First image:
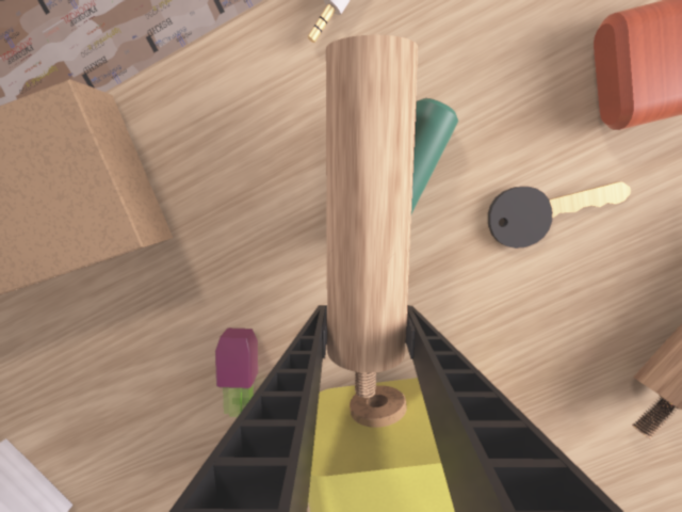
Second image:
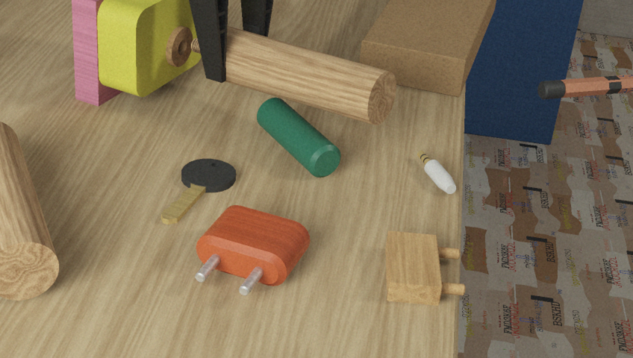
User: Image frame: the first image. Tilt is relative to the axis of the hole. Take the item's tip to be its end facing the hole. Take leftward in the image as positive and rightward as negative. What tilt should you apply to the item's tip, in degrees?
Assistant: -8°

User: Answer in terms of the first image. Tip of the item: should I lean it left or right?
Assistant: Right.

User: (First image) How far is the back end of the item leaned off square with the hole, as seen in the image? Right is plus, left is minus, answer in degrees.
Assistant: 8°

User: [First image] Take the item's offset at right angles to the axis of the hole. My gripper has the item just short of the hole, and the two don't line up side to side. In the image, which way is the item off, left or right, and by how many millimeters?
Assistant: Left, 4.1 mm

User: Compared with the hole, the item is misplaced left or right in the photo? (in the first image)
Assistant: Left

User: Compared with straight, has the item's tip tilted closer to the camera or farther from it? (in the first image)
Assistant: Farther from the camera.

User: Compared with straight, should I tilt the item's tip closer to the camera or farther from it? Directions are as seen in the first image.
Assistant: Closer to the camera.

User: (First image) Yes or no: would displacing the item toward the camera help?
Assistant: No

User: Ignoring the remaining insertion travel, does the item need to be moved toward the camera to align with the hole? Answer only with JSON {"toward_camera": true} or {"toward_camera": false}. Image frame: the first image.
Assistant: {"toward_camera": false}

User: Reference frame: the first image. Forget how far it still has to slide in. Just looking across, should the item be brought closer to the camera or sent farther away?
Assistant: farther away
